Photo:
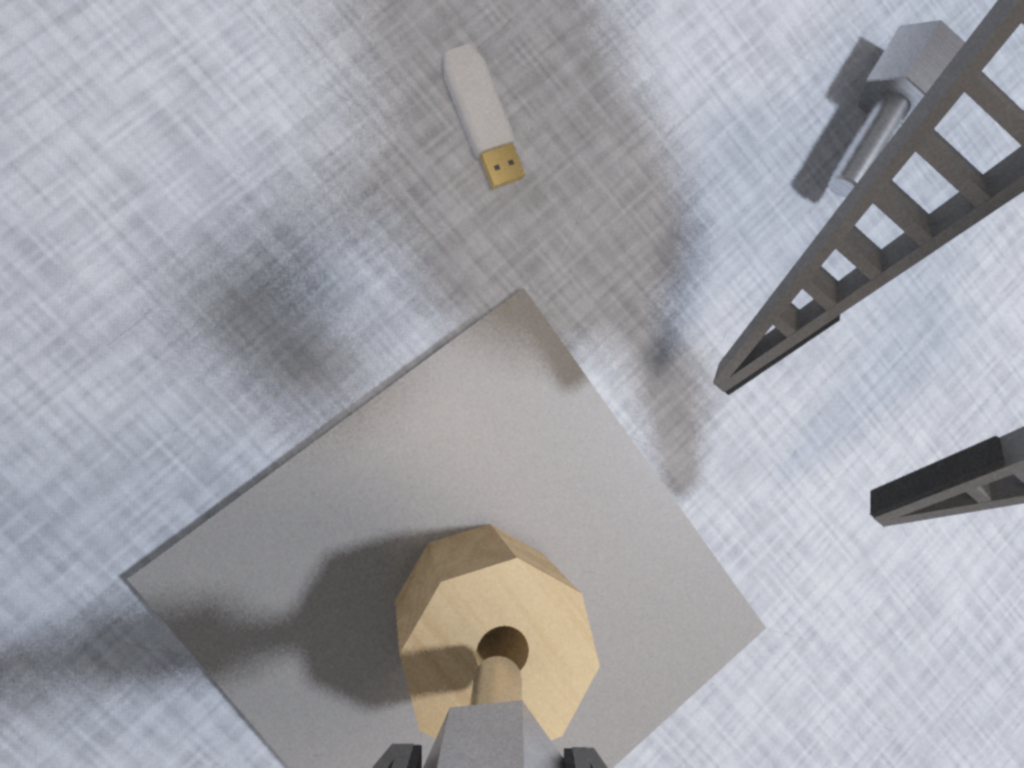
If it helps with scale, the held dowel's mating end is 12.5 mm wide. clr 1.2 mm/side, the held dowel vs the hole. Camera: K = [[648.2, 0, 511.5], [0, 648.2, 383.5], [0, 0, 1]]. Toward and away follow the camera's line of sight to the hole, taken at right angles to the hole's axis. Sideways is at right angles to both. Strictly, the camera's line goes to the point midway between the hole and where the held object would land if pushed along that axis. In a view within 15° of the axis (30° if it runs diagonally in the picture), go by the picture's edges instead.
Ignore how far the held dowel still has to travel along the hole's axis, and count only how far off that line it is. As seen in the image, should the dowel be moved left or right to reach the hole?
Right

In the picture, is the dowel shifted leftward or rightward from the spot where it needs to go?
It's shifted leftward.

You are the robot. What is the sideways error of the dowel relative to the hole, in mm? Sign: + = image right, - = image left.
-4 mm

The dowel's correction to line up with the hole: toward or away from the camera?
Toward

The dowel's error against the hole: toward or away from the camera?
Away

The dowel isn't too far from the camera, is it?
Yes, it is.

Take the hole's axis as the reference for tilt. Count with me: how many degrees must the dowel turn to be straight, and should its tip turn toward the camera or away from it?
6.2 degrees, toward the camera.

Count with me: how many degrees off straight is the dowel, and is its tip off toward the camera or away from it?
6.2 degrees, away from the camera.

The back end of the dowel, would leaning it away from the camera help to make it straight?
Yes

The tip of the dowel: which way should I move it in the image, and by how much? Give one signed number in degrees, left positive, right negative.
10.2°
